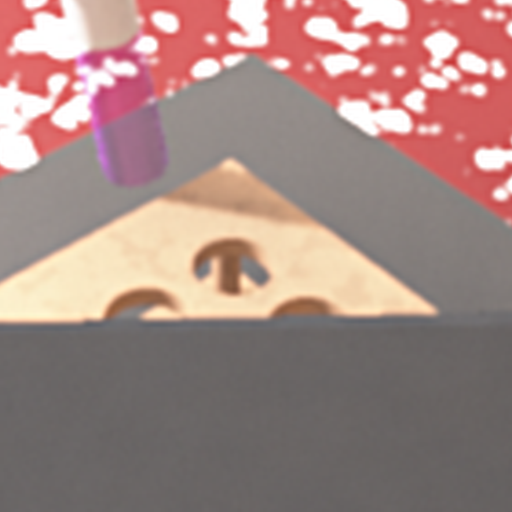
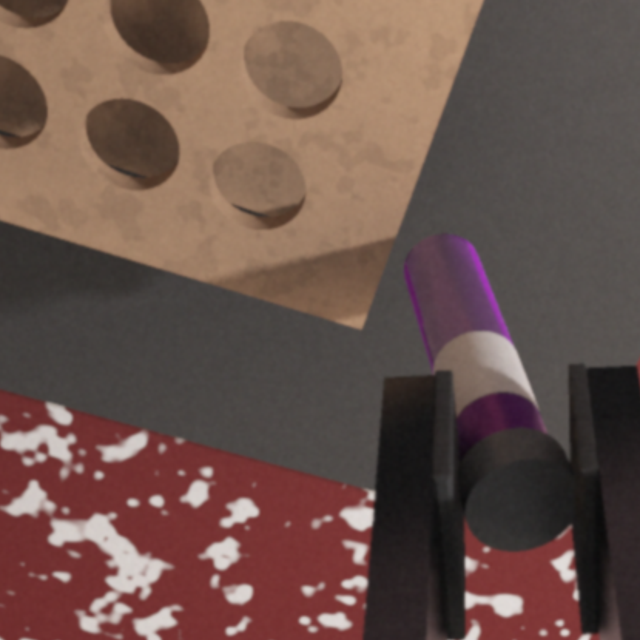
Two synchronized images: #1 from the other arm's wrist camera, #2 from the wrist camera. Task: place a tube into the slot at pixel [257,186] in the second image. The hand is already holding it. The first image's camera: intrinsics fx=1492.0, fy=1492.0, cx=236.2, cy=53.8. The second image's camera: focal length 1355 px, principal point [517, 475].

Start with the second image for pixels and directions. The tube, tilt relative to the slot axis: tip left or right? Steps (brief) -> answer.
Tip at [440, 265]
50 mm back along its center line: [515, 482]
If it were straight, that would be at [434, 492]
The difference has a component of 77.9 px right
At about 9.03 px/mm, that's 77.9 / 9.03 = 8.6 mm
Its tail end leans asin(8.6 / 50) = 10° that way, so its tip points left
So: Left
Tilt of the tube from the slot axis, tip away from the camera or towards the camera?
Away
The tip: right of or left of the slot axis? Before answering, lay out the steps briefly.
Tip at [440, 265], slot at [257, 186]
Gap along the axis ≈ 1.0 mm
Pushed straight in, it lands at [440, 261]
Its miss has a component of 191.5 px right
Scale that way ≈ 7.41 px/mm
Offset = 191.5 / 7.41 = 25.8 mm
So: Right
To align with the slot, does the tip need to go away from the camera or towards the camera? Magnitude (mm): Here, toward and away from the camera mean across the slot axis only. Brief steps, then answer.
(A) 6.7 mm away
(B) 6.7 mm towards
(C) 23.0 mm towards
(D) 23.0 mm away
The second image: tip at [440, 265], slot at [257, 186]
The first image: tip at [137, 169], slot at [233, 266]
Let g be the gap along the axis, d the offset away from the second image's camera, and s the offset to the right in the second image
s ≈ 25.9 mm
In the second image it looks 3.1 mm out along the axis: 0.46 g + 0.88 d - 0.13 s = 3.1
In the first image it looks 15.4 mm out along the axis: 0.73 g + 0.54 d + 0.42 s = 15.4
Solving: g = 1.2 mm, d = 6.7 mm
So: B
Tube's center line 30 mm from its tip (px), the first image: [102, 13]
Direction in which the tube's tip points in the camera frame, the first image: [0.15, 0.85, 0.51]
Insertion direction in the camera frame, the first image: [-0.02, 0.82, 0.58]
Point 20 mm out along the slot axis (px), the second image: [238, 261]
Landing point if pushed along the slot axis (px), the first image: [137, 174]
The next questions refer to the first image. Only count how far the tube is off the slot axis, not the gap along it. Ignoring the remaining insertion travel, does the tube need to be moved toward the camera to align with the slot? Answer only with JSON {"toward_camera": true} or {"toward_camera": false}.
{"toward_camera": true}
